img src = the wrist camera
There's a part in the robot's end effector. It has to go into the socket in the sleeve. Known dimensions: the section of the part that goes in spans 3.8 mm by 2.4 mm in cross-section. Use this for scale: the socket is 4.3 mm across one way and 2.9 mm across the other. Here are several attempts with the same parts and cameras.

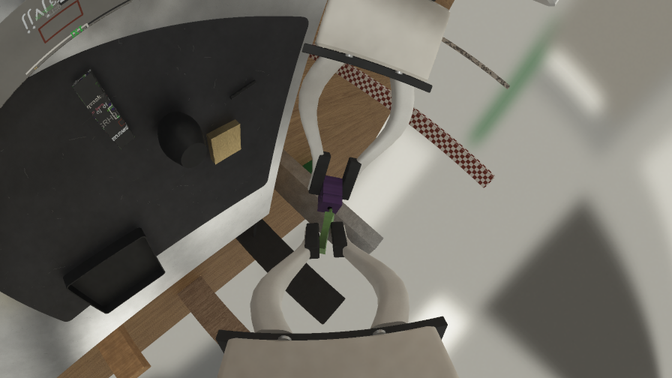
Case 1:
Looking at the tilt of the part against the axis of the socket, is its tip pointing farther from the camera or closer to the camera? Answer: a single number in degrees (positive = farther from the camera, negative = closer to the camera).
3

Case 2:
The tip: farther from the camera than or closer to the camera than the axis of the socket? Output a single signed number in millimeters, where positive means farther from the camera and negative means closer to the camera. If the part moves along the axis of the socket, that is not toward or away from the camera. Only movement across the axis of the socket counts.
0

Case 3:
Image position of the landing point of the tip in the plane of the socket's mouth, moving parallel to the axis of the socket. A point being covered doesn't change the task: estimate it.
(331, 208)

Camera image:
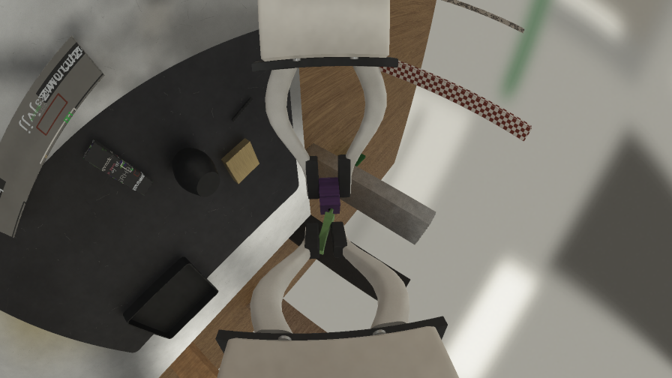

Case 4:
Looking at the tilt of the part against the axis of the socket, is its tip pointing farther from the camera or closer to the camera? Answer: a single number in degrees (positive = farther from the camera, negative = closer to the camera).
0

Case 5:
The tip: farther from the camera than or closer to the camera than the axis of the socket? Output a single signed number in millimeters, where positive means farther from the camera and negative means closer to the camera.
-2

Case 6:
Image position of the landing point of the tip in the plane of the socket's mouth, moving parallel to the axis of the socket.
(331, 208)

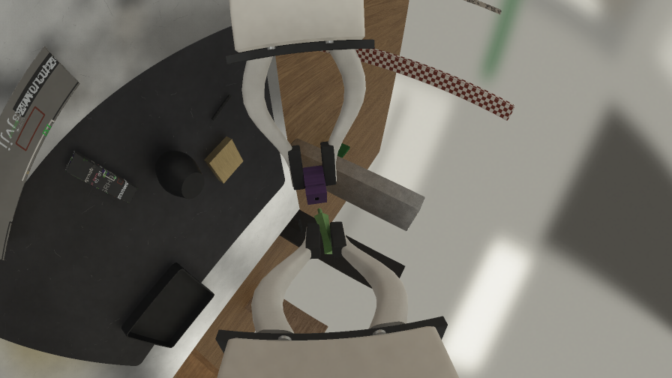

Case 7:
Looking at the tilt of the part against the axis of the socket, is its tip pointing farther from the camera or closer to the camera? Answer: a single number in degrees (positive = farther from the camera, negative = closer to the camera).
-3

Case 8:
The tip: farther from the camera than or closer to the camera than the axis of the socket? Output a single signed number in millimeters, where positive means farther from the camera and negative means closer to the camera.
4

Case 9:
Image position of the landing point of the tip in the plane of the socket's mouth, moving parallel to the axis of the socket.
(318, 201)
